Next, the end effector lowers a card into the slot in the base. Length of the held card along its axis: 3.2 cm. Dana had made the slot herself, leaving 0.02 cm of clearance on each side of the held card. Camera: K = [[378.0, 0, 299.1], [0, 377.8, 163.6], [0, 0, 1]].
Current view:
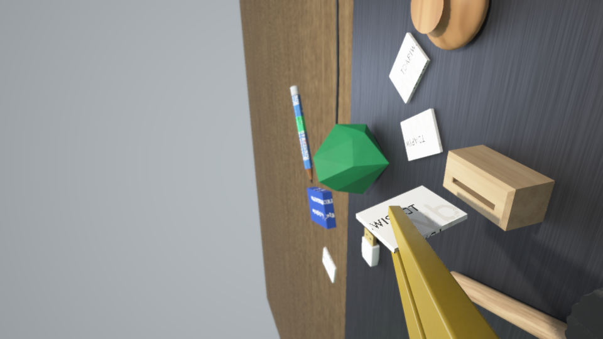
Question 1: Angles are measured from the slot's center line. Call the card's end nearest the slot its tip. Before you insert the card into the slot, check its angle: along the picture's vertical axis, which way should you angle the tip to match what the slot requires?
Down

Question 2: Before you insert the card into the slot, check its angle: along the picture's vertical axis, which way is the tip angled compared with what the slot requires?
Up

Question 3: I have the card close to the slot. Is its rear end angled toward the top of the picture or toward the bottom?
Bottom

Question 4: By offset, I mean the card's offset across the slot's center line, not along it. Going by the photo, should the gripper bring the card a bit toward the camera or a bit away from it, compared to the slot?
A bit away from the camera, 6 mm.

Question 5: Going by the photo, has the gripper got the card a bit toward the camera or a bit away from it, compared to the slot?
A bit toward the camera, 6 mm.

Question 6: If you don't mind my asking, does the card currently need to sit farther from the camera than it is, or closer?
farther
